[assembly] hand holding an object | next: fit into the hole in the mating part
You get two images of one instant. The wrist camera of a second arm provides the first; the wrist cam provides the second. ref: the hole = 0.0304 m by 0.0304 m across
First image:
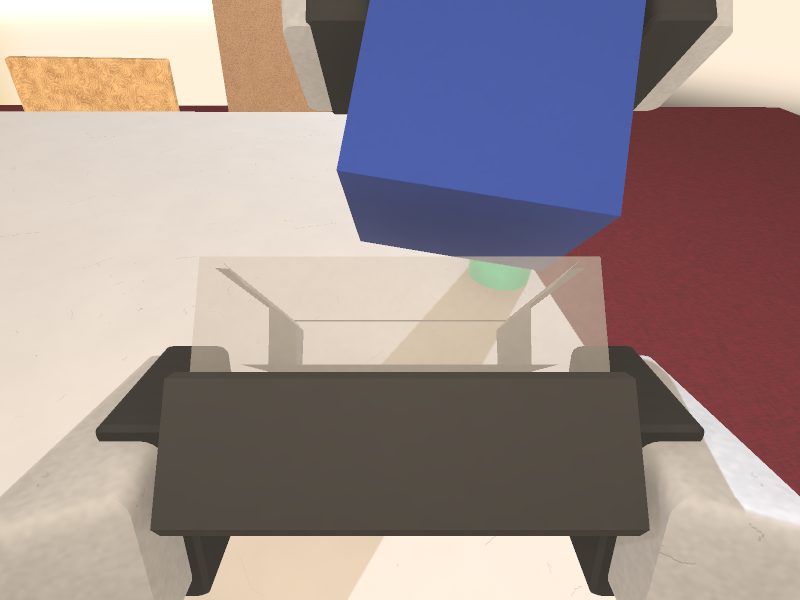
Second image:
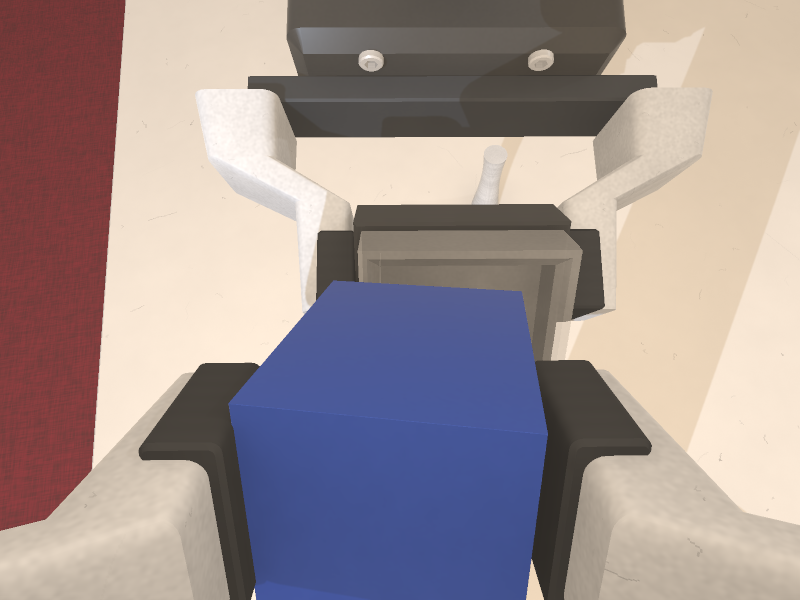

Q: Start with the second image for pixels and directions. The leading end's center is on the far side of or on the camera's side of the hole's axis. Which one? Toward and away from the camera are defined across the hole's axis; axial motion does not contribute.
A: Camera's side

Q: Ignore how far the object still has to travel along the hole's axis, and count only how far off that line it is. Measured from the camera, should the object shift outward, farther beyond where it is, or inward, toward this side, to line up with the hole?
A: Outward

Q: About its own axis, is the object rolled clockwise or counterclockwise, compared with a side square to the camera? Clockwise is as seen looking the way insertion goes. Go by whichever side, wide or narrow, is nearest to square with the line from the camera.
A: Counterclockwise

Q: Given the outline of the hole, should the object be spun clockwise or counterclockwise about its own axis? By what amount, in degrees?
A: 0.0°

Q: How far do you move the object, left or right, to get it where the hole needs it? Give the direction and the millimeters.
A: 8 mm right

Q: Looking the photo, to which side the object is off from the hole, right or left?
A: Left

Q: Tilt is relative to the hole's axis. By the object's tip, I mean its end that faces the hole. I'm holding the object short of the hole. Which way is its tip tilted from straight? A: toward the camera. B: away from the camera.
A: B

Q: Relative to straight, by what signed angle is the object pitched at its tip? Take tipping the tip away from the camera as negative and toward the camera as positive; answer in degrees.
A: -5.9°

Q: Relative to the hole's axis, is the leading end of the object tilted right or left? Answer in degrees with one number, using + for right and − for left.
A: 8.8

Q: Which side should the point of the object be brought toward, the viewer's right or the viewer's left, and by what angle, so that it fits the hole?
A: The viewer's left, 8.8°

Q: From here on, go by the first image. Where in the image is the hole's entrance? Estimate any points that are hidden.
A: [399, 298]

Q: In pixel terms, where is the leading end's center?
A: [461, 231]

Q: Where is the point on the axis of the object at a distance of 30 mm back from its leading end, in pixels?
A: [494, 23]

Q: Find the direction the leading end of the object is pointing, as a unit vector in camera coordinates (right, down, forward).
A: [-0.17, 0.98, -0.13]

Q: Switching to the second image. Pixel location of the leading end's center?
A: [423, 368]

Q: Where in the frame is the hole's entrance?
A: [464, 347]

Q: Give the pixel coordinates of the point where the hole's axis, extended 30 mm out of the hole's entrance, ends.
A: [494, 468]

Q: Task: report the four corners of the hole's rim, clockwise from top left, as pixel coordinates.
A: [379, 270], [559, 269], [538, 414], [382, 415]

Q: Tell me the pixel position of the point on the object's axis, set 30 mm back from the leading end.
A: [391, 501]

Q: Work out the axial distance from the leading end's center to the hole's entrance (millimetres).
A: 9 mm

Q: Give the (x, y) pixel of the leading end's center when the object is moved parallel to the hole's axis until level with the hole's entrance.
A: [420, 342]

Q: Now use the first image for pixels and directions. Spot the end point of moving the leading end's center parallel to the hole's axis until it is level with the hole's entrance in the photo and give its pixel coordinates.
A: [462, 296]

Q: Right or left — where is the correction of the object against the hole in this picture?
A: Left
